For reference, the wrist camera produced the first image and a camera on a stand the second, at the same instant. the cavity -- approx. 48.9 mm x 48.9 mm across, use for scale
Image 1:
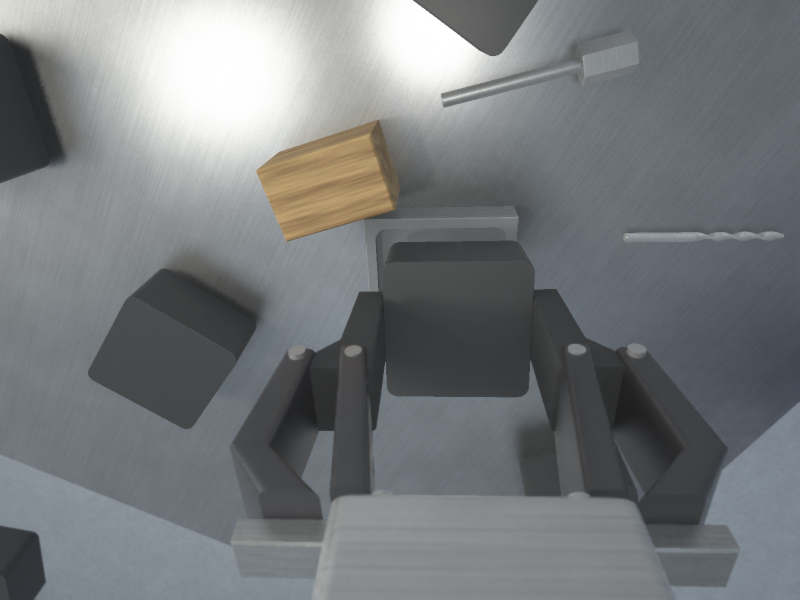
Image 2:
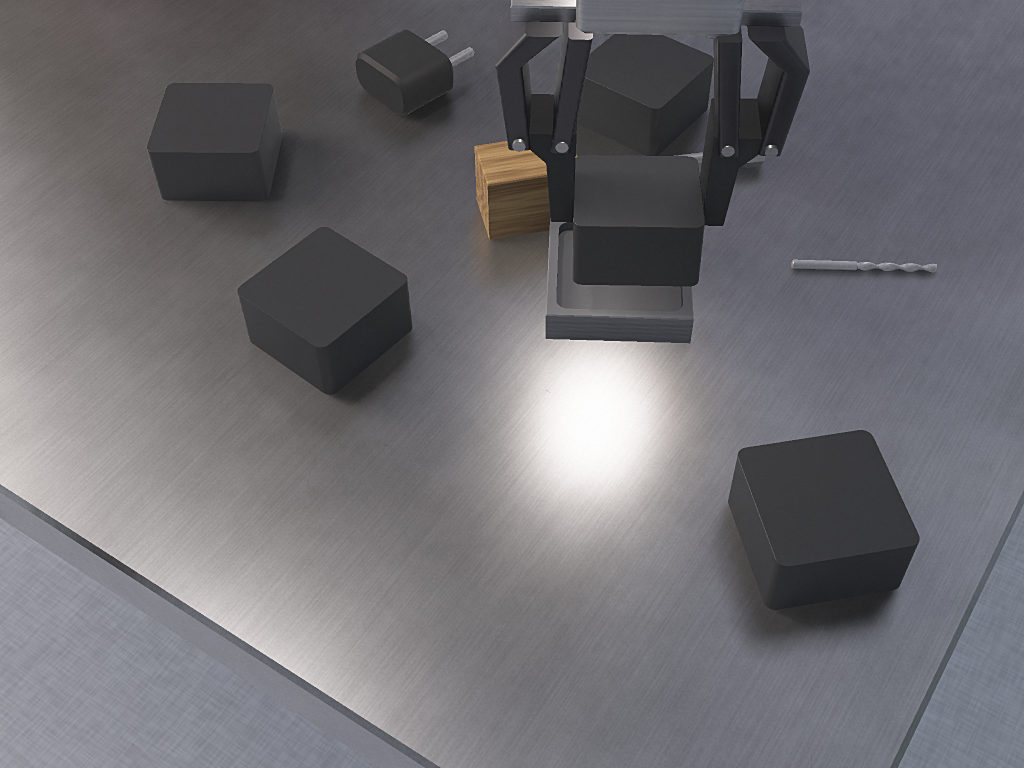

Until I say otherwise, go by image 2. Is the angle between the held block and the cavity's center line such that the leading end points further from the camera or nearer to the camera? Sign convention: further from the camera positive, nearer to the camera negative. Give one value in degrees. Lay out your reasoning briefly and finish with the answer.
Leading end at [634, 248]
20 mm back along its center line: [636, 205]
If it were straight, that would be at [637, 209]
The difference has a component of 4.5 px further from the camera
At about 1.78 px/mm, that's 4.5 / 1.78 = 2.5 mm
Its tail end leans asin(2.5 / 20) = 7° that way, so its leading end points nearer to the camera
So: -7

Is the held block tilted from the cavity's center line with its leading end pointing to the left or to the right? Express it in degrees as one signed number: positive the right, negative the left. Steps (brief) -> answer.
Leading end at [634, 248]
20 mm back along its center line: [636, 205]
If it were straight, that would be at [637, 209]
The difference has a component of 1.1 px to the left
At about 2.66 px/mm, that's 1.1 / 2.66 = 0.4 mm
Its tail end leans asin(0.4 / 20) = 1° that way, so its leading end points to the right
So: 1

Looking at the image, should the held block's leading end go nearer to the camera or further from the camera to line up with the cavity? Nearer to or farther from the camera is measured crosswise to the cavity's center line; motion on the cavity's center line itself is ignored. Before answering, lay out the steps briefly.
Image 2: leading end at [634, 248], cavity at [619, 265]
Image 1: leading end at [455, 303], cavity at [440, 288]
Let g be the gap along the axis, d the offset away from image 2's camera, and s the offset to the right in image 2
s ≈ 5.2 mm
In image 2 it looks 7.0 mm out along the axis: 0.71 g + 0.7 d - 0.01 s = 7.0
In image 1 it looks 6.1 mm out along the axis: 0.43 g - 0.9 d + 0.09 s = 6.1
Solving: g = 10.9 mm, d = -1.0 mm
So: Further

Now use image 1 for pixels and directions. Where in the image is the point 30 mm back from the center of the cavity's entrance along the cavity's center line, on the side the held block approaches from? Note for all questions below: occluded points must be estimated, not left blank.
[442, 326]

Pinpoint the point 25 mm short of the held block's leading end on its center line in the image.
[457, 329]

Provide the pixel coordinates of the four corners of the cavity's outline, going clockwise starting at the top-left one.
[374, 229], [507, 227], [501, 341], [381, 341]

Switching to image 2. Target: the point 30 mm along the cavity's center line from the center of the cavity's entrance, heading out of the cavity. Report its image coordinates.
[623, 208]

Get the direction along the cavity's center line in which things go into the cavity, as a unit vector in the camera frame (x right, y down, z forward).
[0.01, 0.64, 0.77]

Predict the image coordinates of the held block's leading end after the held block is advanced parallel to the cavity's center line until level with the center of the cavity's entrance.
[632, 267]

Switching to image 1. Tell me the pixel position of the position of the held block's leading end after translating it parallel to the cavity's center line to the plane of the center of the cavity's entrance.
[454, 290]
